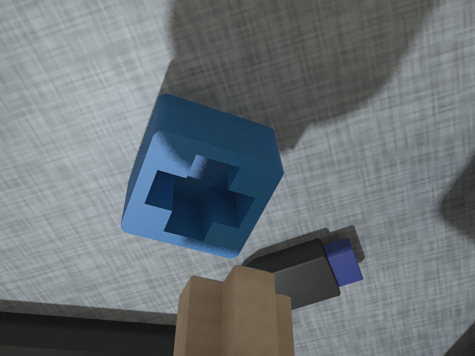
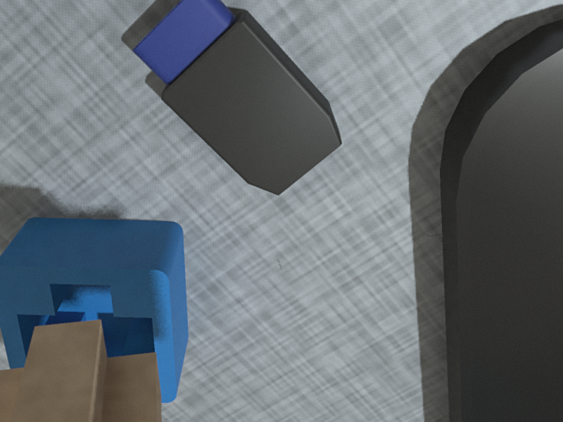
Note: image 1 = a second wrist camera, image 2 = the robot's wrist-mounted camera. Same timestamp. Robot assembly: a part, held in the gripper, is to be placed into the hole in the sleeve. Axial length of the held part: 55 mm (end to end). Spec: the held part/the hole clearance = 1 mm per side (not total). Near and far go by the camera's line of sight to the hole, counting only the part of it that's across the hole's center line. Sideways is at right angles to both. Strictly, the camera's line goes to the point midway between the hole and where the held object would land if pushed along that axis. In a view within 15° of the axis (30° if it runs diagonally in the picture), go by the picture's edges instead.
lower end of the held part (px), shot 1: (234, 293)
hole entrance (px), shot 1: (200, 200)
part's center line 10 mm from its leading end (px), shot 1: (234, 332)
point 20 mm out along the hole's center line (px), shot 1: (200, 255)
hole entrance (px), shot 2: (87, 338)
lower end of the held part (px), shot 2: (81, 379)
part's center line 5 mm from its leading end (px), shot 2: (77, 402)
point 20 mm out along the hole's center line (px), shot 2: (55, 415)
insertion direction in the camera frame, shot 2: [0.00, -0.47, 0.88]
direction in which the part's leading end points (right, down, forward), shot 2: [-0.18, -0.47, 0.87]
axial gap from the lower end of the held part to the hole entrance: 22.7 mm
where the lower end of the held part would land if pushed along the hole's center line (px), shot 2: (115, 295)
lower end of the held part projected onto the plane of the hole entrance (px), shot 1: (229, 228)
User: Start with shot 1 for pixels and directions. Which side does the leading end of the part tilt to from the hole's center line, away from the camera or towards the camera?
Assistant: towards
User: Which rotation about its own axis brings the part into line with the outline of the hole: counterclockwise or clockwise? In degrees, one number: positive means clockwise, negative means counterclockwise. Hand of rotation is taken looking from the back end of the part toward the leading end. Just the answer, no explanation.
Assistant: 1
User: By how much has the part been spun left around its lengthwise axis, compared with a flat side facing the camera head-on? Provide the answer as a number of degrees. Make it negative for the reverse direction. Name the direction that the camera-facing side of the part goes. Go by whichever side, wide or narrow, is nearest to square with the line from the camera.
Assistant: -21
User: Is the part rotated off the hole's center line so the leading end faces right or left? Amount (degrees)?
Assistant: 4 degrees right
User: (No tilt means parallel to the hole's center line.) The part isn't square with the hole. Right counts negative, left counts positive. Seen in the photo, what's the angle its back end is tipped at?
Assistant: 4°
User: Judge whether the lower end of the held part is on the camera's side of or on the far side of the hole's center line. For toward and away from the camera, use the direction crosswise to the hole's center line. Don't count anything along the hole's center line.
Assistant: far side
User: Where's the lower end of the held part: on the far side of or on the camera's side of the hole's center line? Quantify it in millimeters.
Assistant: 10.2 mm to the far side
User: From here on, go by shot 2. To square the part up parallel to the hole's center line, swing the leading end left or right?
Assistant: right
